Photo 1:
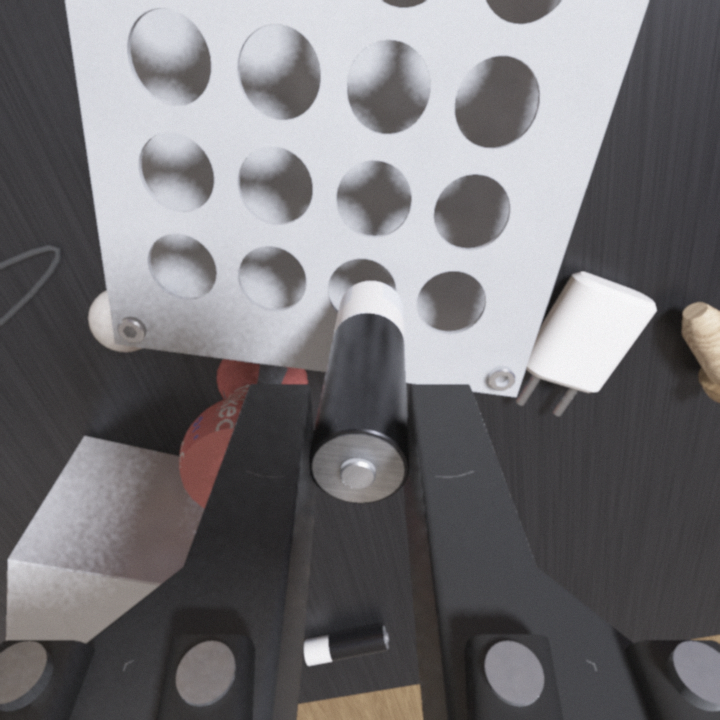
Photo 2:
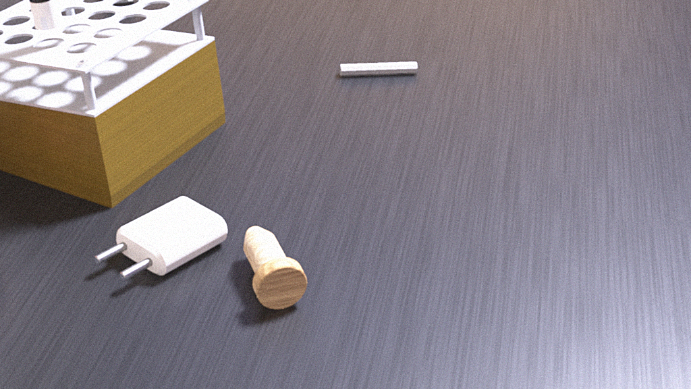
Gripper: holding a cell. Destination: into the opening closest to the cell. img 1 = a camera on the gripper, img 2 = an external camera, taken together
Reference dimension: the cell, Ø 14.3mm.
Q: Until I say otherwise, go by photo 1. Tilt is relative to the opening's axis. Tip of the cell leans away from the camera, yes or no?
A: No
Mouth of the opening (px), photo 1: (361, 291)
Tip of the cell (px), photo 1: (371, 310)
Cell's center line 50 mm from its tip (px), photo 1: (358, 470)
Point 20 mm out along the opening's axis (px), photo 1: (356, 329)
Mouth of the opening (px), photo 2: (49, 43)
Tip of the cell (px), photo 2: (49, 25)
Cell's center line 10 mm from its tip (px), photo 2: (44, 7)
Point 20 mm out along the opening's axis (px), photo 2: (41, 7)
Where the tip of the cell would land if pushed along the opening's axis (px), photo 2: (53, 43)
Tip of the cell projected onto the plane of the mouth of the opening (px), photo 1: (372, 292)
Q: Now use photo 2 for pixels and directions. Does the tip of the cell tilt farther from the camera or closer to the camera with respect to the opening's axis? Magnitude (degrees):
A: Farther, 1.3°
